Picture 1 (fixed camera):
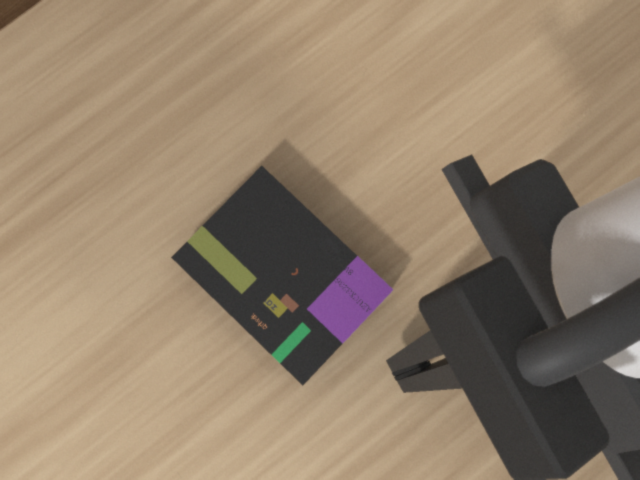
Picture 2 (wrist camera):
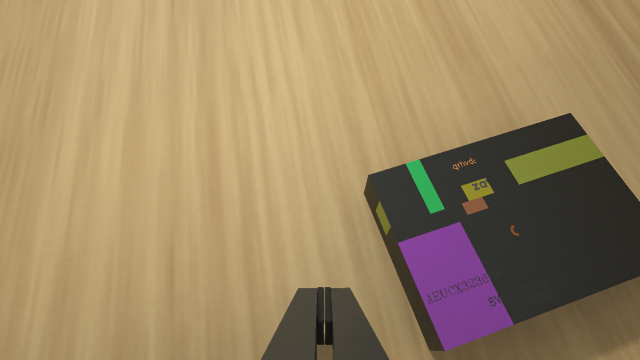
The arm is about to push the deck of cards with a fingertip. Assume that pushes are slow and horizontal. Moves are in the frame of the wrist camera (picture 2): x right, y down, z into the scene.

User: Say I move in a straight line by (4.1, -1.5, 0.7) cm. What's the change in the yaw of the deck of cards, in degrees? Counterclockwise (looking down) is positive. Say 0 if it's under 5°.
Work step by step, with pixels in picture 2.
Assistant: The push goes from (324, 297) to (441, 247).
In picture 2, it goes mostly right.
The center of mass is at (505, 222).
The push's line passes through the center of mass.
Pushing right, through the center of mass, slides it with almost no turn.
Answer: 0
